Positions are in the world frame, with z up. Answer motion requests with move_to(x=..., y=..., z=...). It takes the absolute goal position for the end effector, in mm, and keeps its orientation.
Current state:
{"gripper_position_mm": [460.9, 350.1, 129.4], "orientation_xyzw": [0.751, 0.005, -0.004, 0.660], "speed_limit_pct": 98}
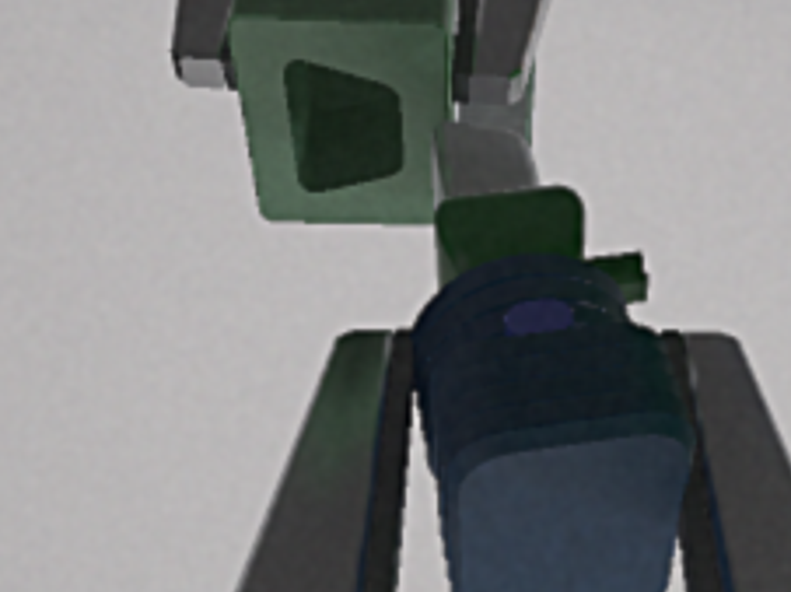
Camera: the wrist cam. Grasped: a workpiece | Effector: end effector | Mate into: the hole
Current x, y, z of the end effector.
[460.9, 350.1, 129.4]
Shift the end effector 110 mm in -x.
move_to(x=350.9, y=350.1, z=129.4)
